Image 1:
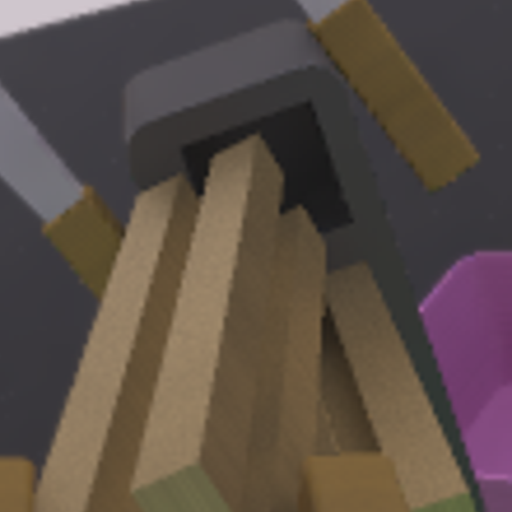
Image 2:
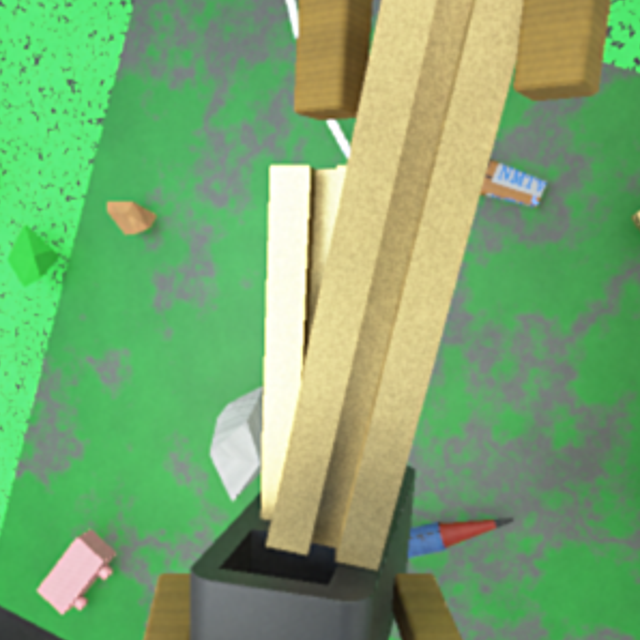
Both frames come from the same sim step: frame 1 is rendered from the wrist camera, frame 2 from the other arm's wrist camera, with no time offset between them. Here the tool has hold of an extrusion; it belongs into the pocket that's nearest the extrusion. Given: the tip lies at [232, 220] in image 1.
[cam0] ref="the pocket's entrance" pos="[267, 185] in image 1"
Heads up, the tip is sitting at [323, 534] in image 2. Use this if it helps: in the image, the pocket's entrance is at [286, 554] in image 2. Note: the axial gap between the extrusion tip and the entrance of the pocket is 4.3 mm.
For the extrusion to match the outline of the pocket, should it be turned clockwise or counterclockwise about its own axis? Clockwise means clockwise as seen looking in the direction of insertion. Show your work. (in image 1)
Across its tip, its midline runs from [173, 250] to [292, 190]
Matched to the pocket, that would run from [168, 239] to [298, 201]
So it's rolled about 11° counterclockwise
So: Clockwise
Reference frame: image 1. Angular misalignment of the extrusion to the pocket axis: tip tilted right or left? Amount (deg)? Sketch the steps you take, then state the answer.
Tip at [232, 220]
50 mm back along its center line: [200, 383]
If it were straight, that would be at [268, 364]
The difference has a component of 71.2 px left
At about 8.51 px/mm, that's 71.2 / 8.51 = 8.4 mm
Its back end leans asin(8.4 / 50) = 10° that way, so its tip points right
So: Right, 10°
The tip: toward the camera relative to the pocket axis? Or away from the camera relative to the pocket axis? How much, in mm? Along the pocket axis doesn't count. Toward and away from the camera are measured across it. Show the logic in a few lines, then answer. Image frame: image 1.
Image 1: tip at [232, 220], pocket at [267, 185]
Image 2: tip at [323, 534], pocket at [286, 554]
Let g be the gap along the axis, d the offset away from image 1's camera, and s the offset to the right in image 1
s ≈ -6.3 mm
In image 1 it looks 3.3 mm out along the axis: 0.33 g + 0.94 d + 0.04 s = 3.3
In image 2 it looks 4.1 mm out along the axis: 0.92 g + 0.38 d + 0.12 s = 4.1
Solving: g = 4.3 mm, d = 2.3 mm
So: Away, 2.3 mm
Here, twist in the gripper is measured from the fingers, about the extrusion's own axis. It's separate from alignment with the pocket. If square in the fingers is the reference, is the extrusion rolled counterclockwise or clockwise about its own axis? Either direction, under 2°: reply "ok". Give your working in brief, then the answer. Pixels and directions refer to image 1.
Across its tip, its midline runs from [173, 250] to [292, 190]
Square in the fingers, that would run from [164, 217] to [301, 224]
So it's rolled about 32° counterclockwise
So: Counterclockwise
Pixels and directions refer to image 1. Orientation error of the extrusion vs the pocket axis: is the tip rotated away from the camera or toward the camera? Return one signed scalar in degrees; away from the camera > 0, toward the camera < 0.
0
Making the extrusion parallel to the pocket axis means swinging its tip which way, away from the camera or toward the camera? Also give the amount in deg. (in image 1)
0°
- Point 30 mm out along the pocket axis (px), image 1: [291, 258]
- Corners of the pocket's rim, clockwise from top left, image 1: [179, 147], [311, 99], [353, 222], [224, 268]
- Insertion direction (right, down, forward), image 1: [0.00, -0.34, 0.94]
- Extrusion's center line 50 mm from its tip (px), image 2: [387, 266]
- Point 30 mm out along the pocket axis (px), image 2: [292, 400]
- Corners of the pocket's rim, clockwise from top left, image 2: [251, 529], [349, 542], [328, 585], [218, 568]
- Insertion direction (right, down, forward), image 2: [-0.02, 0.96, 0.30]
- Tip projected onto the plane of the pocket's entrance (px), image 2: [321, 555]
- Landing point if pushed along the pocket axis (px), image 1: [230, 211]
